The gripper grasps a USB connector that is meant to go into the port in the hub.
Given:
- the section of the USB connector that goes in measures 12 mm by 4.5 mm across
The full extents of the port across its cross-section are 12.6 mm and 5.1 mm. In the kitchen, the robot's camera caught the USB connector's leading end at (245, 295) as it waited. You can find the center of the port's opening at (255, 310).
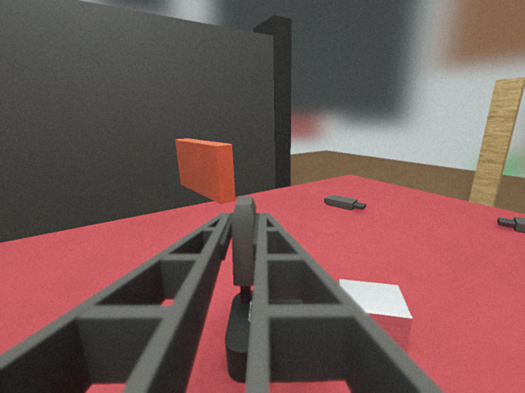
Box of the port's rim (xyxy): [249, 301, 261, 320]
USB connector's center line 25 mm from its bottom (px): (245, 250)
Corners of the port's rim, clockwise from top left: (251, 301), (261, 301), (260, 320), (249, 320)
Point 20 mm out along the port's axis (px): (254, 275)
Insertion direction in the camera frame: [0.02, 0.96, 0.28]
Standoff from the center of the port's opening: 7 mm
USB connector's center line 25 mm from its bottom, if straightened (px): (243, 250)
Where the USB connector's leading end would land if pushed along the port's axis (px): (246, 307)
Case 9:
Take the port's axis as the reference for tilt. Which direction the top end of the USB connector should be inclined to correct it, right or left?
It should be inclined to the left.
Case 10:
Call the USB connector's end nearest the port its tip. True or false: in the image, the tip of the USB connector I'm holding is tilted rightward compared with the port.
False
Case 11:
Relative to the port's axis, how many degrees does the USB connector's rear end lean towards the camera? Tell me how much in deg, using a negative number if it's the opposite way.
-1
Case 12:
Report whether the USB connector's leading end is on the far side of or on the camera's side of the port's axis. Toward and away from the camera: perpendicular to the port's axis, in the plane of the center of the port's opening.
Far side
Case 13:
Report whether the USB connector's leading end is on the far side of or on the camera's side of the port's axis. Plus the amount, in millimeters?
3 mm to the far side
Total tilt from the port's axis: 2 degrees
